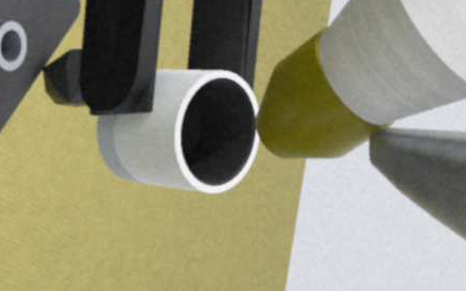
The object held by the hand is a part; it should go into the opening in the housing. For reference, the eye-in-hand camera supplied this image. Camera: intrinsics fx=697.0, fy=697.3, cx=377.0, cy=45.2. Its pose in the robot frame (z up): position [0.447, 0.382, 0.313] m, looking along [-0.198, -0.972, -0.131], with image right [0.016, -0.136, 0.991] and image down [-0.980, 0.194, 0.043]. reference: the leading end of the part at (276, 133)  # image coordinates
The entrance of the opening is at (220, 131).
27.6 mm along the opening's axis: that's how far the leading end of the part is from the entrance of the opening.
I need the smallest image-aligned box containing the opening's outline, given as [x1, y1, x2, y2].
[182, 80, 254, 183]

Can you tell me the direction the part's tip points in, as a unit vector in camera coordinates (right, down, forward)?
[-0.73, 0.52, 0.43]

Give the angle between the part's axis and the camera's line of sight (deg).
54°

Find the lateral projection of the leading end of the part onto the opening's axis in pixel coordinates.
(328, 139)

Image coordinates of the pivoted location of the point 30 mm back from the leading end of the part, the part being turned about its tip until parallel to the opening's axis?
(433, 144)

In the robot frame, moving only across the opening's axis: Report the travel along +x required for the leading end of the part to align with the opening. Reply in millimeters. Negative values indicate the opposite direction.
-5

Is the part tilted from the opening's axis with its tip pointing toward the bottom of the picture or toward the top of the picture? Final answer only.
Down

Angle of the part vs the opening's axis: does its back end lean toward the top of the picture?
Yes

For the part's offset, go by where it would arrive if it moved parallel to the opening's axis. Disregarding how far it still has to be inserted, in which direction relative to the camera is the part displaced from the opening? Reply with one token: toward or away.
toward

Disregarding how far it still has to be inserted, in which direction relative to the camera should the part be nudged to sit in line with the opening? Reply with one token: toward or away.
away

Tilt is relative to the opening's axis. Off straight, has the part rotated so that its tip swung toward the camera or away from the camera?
Away from the camera

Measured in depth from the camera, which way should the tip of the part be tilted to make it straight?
Toward the camera

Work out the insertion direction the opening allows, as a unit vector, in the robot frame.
[-0.12, -0.37, -0.92]

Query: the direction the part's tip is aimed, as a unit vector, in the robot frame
[-0.61, -0.22, -0.76]
